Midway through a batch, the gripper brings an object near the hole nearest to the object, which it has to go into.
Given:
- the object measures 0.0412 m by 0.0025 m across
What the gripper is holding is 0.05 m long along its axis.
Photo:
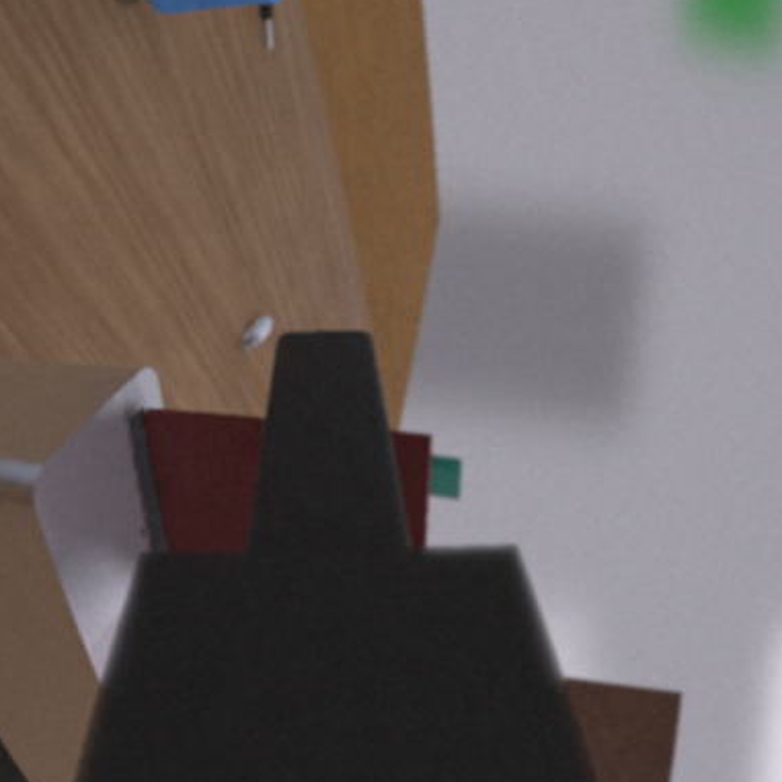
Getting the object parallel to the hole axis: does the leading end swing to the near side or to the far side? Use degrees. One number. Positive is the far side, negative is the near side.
0
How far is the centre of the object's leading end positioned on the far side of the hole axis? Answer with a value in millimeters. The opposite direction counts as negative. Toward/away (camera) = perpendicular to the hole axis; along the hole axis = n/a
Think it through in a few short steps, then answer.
Leading end at (162, 507), hole at (157, 514)
Gap along the axis ≈ 0.5 mm
Pushed straight in, it lands at (160, 506)
Its miss has a component of 1.9 px to the far side
Scale that way ≈ 2.37 px/mm
Offset = 1.9 / 2.37 = 0.8 mm
So: 0.8
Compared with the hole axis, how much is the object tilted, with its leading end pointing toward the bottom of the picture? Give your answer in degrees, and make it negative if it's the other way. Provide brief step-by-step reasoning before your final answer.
Leading end at (162, 507)
50 mm back along its center line: (423, 543)
If it were straight, that would be at (423, 548)
The difference has a component of 5.0 px toward the top of the picture
At about 5.8 px/mm, that's 5.0 / 5.8 = 0.9 mm
Its tail end leans asin(0.9 / 50) = 1° that way, so its leading end points toward the bottom of the picture
So: 1
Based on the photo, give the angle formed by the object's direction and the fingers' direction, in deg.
74°
